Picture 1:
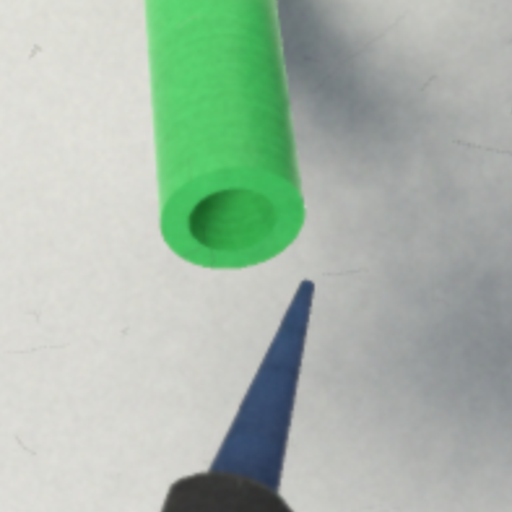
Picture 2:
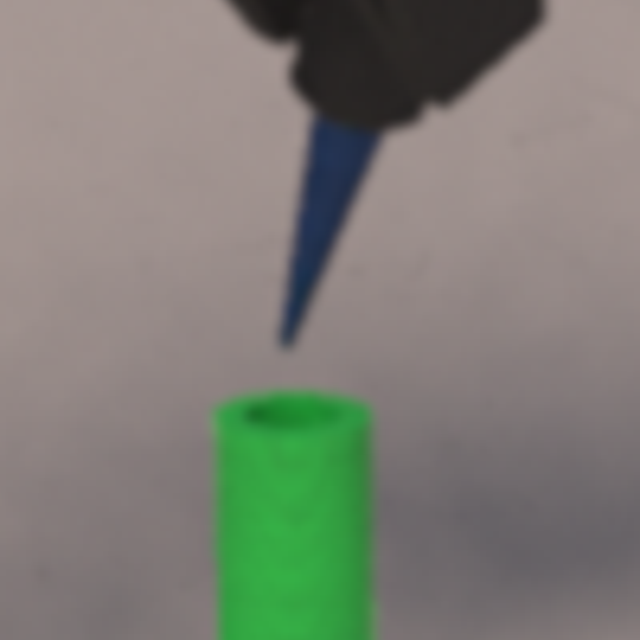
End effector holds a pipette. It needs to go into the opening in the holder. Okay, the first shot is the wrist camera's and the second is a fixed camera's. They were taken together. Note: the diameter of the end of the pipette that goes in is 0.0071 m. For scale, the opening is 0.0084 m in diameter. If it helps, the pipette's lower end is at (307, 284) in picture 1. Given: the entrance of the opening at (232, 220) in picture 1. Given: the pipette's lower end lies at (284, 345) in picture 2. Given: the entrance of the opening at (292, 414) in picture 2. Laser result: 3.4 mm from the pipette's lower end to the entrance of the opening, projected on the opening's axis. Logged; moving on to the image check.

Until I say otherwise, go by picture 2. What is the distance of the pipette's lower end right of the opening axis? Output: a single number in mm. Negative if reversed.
-0.5

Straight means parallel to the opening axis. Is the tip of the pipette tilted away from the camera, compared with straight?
Yes

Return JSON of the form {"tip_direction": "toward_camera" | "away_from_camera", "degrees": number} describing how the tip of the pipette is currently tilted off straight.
{"tip_direction": "away_from_camera", "degrees": 15}

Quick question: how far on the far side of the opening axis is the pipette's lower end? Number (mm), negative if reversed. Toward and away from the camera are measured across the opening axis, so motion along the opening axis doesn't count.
9.1

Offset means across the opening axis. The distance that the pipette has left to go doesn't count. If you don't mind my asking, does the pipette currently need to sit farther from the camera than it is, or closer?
closer

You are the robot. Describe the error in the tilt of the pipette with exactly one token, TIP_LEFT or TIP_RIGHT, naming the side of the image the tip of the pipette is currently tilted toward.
TIP_LEFT

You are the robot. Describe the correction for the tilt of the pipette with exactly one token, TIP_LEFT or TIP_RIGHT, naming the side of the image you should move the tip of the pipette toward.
TIP_RIGHT
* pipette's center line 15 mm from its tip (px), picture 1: (266, 409)
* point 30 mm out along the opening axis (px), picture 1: (261, 492)
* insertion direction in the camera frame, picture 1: [-0.06, -0.88, 0.47]
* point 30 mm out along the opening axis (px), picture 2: (285, 78)
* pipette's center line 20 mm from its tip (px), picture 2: (339, 153)
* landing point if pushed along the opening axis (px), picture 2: (285, 383)
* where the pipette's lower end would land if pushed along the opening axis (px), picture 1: (303, 257)

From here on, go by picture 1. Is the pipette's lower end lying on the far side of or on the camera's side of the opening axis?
far side

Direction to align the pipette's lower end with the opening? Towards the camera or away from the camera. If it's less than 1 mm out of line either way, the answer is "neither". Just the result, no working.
towards

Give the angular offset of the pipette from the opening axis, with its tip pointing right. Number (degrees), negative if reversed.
20
